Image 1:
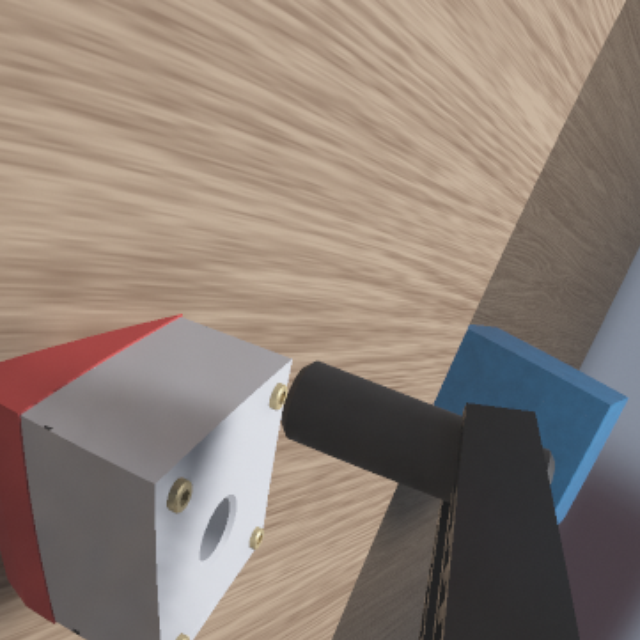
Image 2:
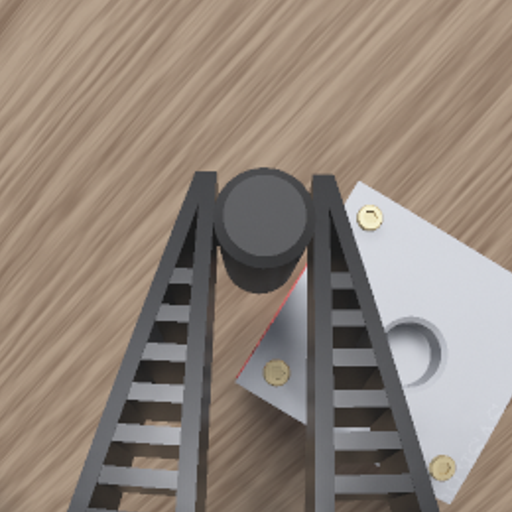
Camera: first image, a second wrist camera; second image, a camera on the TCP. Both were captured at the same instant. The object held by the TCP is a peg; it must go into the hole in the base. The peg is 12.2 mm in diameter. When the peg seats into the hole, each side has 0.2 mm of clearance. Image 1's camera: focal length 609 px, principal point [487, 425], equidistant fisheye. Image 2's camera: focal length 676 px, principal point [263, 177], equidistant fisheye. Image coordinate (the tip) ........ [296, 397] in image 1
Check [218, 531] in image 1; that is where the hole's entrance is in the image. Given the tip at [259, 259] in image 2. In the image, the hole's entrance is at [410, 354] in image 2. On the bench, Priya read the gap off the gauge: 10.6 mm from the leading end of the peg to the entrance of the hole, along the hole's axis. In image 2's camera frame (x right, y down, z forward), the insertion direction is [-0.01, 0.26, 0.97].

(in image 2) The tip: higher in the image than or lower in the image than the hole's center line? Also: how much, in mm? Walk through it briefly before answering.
Tip at [259, 259], hole at [410, 354]
Gap along the axis ≈ 10.6 mm
Pushed straight in, it lands at [258, 267]
Its miss has a component of 90.0 px up in the image
Scale that way ≈ 5.32 px/mm
Offset = 90.0 / 5.32 = 16.9 mm
So: 16.9 mm higher

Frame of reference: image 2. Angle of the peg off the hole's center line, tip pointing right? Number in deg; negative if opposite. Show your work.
Tip at [259, 259]
30 mm back along its center line: [263, 228]
If it were straight, that would be at [261, 226]
The difference has a component of 2.1 px right
At about 7.78 px/mm, that's 2.1 / 7.78 = 0.3 mm
Its rear end leans asin(0.3 / 30) = 1° that way, so its tip points left
So: -1

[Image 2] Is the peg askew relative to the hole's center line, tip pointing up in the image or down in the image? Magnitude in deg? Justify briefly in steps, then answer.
Tip at [259, 259]
30 mm back along its center line: [263, 228]
If it were straight, that would be at [261, 226]
The difference has a component of 1.0 px down in the image
At about 7.64 px/mm, that's 1.0 / 7.64 = 0.1 mm
Its rear end leans asin(0.1 / 30) = 0° that way
So: 0°
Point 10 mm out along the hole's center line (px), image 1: [267, 553]
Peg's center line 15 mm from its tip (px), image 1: [390, 434]
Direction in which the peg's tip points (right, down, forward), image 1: [-0.93, -0.36, -0.04]
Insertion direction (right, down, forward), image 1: [-0.94, -0.35, -0.03]
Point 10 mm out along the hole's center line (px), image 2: [423, 354]
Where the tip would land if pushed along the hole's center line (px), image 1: [234, 372]

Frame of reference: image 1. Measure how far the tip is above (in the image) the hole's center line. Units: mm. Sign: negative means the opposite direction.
25.0

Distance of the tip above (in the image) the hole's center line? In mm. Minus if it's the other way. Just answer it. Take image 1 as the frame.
25.0
